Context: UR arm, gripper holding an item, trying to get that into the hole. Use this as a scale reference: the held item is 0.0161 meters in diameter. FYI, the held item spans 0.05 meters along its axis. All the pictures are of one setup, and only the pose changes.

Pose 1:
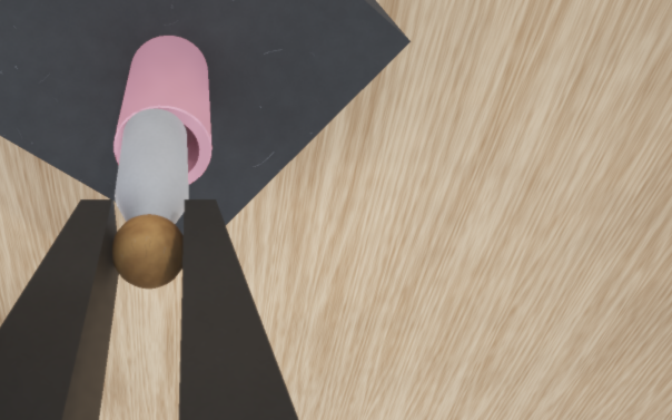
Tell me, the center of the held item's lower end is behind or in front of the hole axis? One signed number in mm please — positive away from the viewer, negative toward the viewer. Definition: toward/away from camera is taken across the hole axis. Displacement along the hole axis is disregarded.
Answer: -4.5
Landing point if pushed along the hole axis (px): [155, 134]

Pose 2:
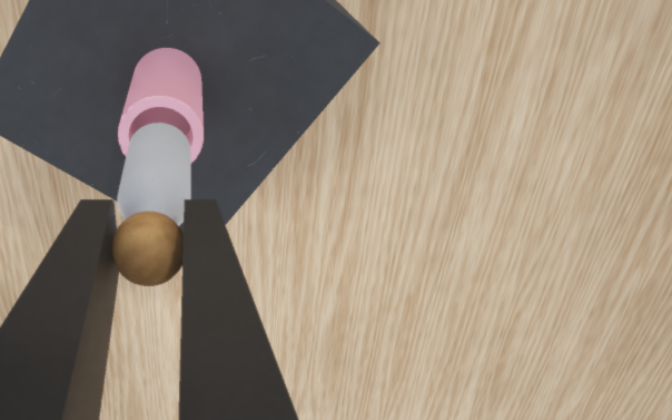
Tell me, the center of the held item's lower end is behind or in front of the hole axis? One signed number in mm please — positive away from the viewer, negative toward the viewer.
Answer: -6.1
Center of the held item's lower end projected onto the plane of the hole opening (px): [163, 118]

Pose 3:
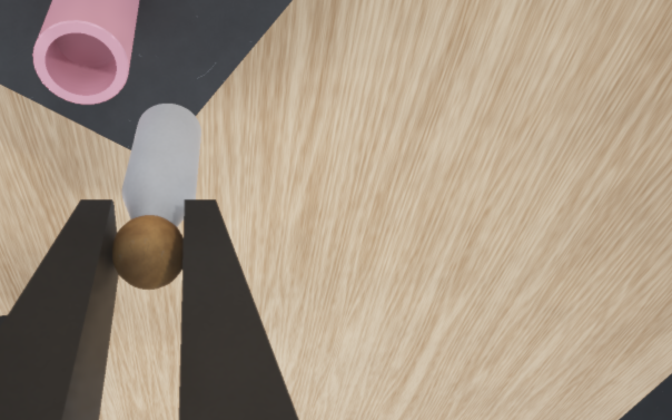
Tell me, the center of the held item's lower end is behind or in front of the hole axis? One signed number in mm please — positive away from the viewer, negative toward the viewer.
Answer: 1.3
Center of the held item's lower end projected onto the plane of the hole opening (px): [171, 86]

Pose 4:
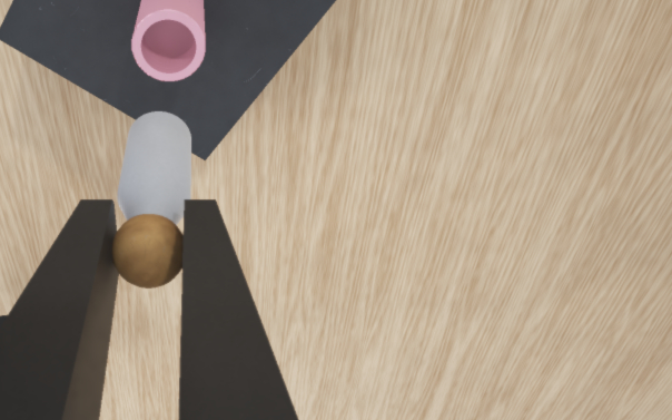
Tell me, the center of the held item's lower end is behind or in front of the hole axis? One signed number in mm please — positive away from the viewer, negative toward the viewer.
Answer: 0.0
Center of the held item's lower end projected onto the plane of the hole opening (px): [168, 47]
